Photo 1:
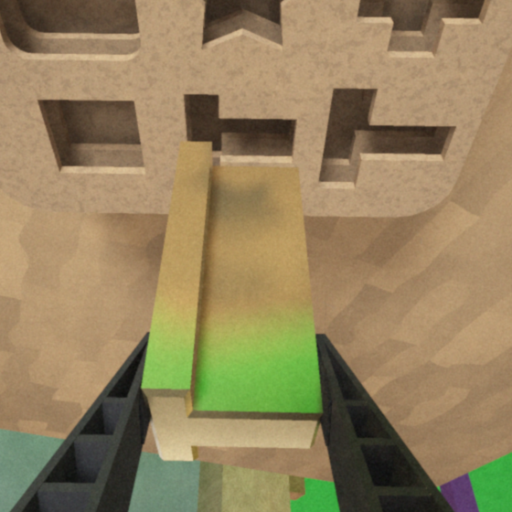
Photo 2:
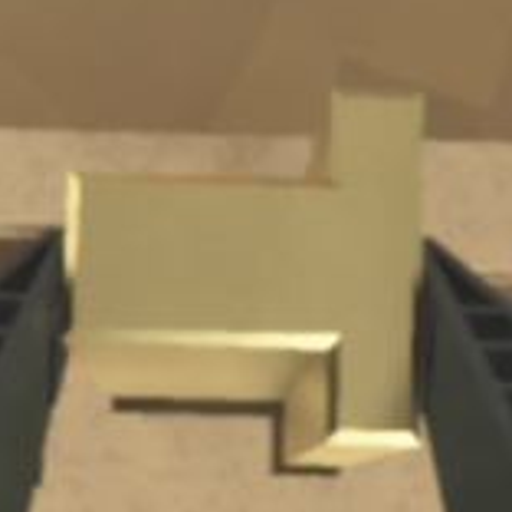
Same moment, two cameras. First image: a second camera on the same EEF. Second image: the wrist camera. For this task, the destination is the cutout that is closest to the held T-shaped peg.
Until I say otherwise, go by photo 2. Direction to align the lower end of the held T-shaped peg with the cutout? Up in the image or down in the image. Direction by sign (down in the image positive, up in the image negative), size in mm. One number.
0.2
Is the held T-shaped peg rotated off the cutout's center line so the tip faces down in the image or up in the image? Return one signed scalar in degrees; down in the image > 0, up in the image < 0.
0
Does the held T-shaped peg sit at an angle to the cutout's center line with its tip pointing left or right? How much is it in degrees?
0°
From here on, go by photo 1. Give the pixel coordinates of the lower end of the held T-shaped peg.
(240, 184)
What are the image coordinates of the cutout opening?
(240, 141)
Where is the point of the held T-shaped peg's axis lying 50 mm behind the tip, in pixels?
(237, 309)
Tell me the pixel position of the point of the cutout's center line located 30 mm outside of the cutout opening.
(239, 197)
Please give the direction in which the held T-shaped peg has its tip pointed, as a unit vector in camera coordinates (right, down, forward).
[0.02, -0.70, 0.71]
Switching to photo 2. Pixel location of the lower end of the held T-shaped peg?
(229, 342)
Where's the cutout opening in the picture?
(227, 357)
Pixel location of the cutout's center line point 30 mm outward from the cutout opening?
(229, 339)
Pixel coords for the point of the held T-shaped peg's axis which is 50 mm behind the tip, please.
(236, 300)
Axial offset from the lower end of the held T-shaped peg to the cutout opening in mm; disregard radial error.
23.5 mm
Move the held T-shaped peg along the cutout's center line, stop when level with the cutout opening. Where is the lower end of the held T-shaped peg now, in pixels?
(227, 356)
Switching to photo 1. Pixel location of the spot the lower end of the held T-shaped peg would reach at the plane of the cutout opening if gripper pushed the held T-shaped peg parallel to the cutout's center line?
(240, 141)
